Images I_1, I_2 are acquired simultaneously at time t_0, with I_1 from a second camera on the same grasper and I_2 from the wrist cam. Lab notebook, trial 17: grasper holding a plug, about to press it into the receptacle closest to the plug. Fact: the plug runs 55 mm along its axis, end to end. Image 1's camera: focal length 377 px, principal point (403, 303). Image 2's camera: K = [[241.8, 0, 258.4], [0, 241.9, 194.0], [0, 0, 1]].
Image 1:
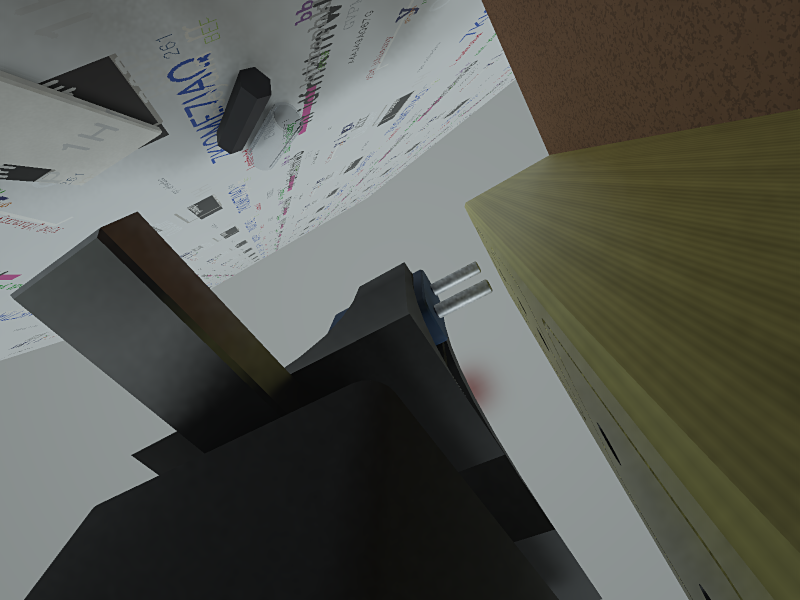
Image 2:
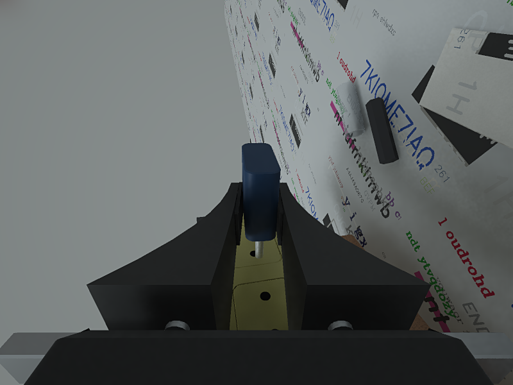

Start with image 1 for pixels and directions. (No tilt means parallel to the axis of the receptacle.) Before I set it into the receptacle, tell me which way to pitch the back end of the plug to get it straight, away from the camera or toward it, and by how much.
Away from the camera by 2°
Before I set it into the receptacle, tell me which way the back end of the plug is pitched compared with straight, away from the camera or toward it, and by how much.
Toward the camera by 2°
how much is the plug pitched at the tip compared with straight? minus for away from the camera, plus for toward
-2°
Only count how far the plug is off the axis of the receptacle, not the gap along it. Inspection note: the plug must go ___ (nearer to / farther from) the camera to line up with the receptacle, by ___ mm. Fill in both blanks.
Farther from, 7.8 mm
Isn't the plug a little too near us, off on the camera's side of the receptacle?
Yes
